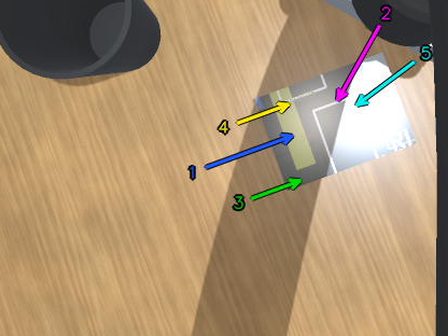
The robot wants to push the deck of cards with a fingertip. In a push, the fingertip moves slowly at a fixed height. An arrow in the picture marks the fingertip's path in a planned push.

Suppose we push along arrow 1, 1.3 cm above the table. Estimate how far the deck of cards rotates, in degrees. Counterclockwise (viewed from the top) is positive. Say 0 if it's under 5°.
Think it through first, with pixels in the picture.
The push goes from (206, 167) to (291, 136).
In the picture, it goes mostly right.
The center of mass is at (334, 121).
The push's line passes through the center of mass.
Pushing right, through the center of mass, slides it with almost no turn.
Answer: 0
